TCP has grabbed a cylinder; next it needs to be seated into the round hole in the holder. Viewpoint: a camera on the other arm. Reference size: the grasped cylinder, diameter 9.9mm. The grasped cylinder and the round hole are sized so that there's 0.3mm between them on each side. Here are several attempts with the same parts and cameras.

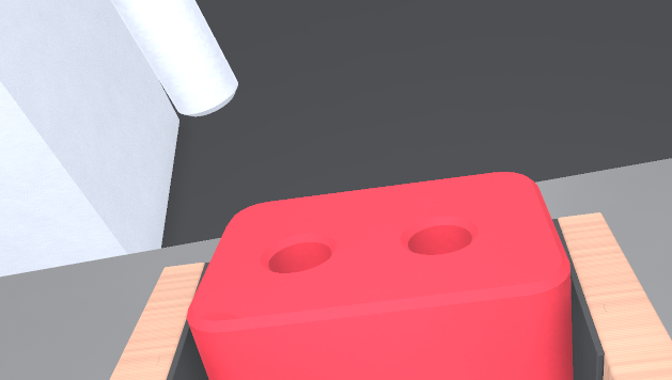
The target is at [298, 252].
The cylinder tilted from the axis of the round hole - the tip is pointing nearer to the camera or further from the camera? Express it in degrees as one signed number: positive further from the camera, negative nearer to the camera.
+7.8
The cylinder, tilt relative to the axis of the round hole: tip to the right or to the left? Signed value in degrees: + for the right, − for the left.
+12.5
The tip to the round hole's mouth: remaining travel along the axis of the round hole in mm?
25 mm

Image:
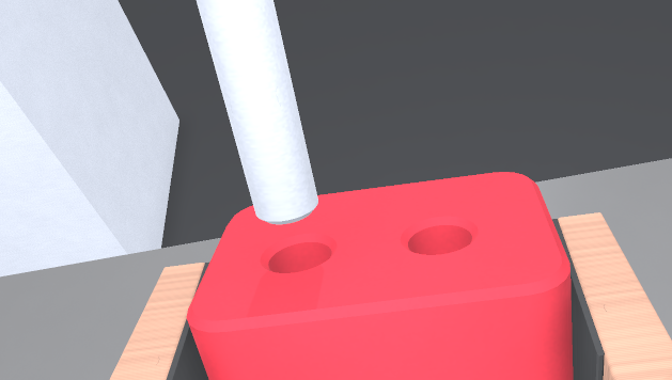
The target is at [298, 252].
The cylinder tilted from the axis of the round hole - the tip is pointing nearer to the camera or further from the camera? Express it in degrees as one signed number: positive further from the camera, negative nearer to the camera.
0.0
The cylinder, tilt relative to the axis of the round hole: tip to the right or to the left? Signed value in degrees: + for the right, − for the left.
0.0
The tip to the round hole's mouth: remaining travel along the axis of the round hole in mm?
7 mm
